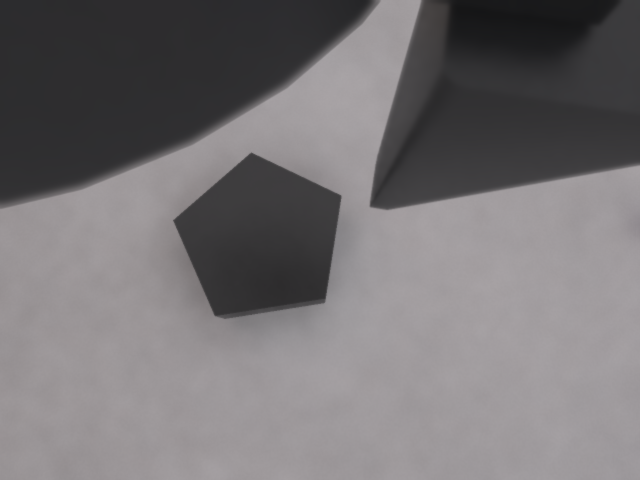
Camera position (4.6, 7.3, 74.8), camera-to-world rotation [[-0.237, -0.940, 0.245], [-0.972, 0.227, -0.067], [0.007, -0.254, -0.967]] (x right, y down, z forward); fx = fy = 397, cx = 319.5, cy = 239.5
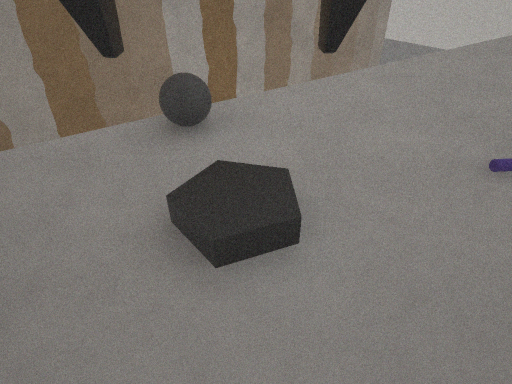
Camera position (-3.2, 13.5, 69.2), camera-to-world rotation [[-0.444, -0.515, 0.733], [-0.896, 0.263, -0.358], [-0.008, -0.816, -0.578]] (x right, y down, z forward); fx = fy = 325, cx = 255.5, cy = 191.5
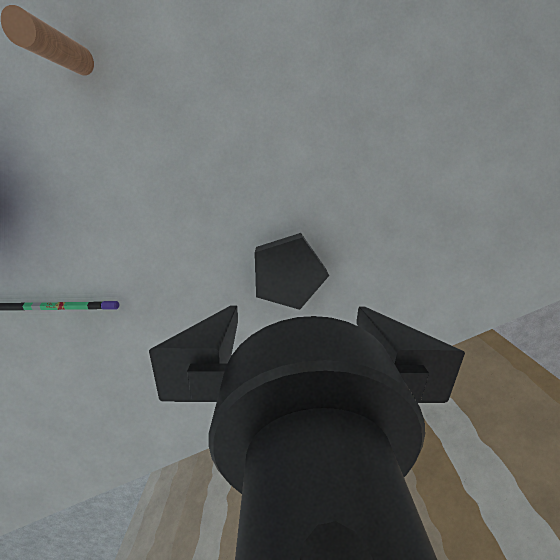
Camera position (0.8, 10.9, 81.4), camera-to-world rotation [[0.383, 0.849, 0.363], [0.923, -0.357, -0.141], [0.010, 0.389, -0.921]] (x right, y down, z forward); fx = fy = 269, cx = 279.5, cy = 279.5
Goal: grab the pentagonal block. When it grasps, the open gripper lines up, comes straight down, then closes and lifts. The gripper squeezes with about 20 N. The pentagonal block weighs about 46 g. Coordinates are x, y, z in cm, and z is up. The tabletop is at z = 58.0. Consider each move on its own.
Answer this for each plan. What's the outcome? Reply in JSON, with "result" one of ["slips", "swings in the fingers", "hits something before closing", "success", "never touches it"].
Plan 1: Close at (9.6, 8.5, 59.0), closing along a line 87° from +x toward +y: {"result": "success"}
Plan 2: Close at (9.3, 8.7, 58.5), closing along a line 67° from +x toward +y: {"result": "success"}
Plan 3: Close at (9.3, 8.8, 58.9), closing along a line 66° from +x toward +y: {"result": "success"}
